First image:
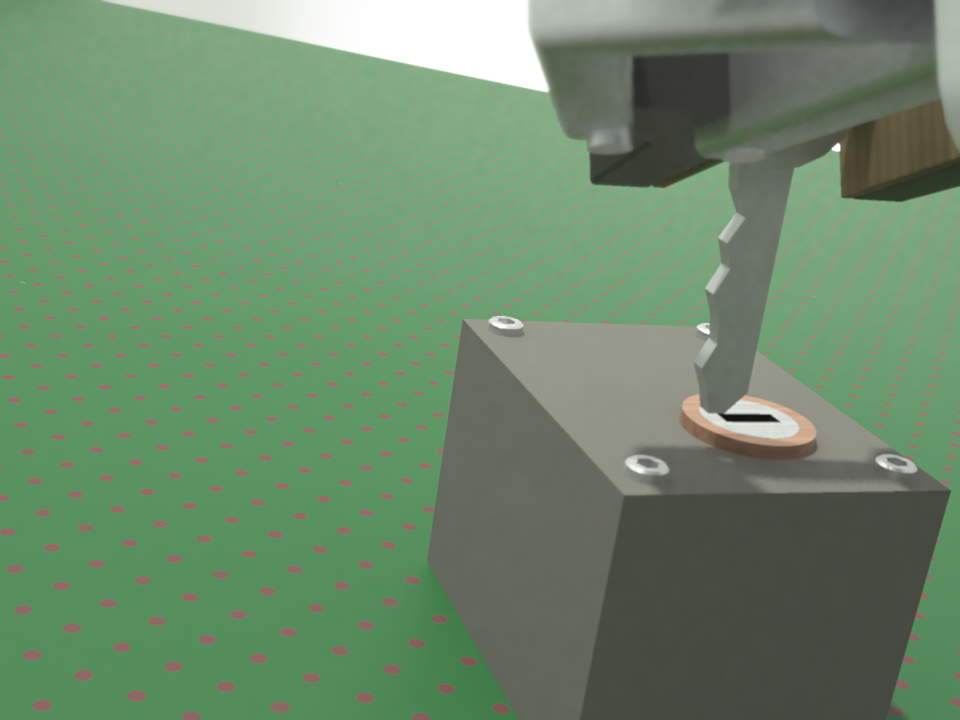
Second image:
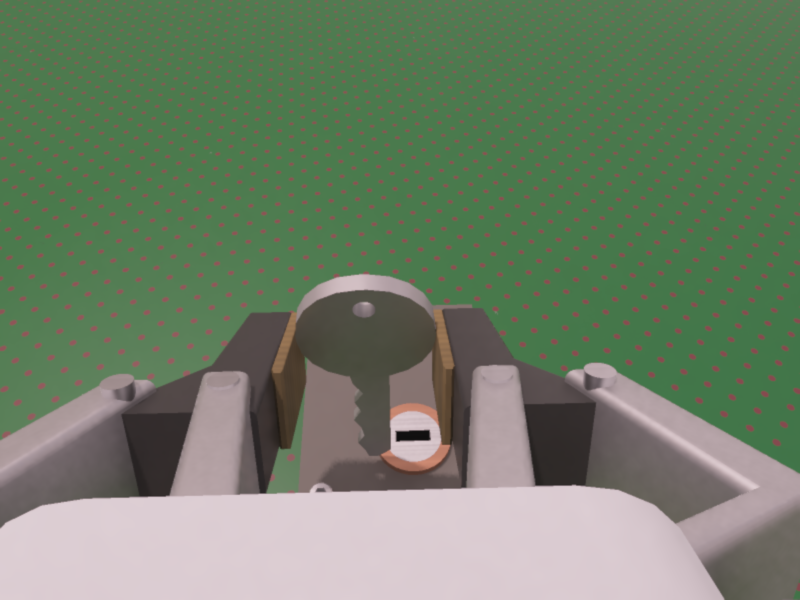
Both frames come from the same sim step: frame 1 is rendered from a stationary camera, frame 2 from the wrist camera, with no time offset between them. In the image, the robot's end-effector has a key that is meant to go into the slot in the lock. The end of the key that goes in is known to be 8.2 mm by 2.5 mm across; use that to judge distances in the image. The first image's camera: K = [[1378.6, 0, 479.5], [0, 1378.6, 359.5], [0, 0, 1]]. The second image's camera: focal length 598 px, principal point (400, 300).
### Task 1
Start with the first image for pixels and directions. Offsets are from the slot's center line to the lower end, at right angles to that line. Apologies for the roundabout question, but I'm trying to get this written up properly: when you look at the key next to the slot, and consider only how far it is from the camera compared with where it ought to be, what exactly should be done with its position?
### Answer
Move it farther from the camera

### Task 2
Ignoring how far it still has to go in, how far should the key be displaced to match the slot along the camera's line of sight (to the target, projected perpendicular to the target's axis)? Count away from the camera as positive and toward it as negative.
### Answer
+10 mm

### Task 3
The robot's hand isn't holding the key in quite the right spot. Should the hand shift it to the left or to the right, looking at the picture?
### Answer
It should shift it to the right.

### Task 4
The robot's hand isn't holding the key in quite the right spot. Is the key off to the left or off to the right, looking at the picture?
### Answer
It's off to the left.

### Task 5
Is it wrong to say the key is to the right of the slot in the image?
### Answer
Yes
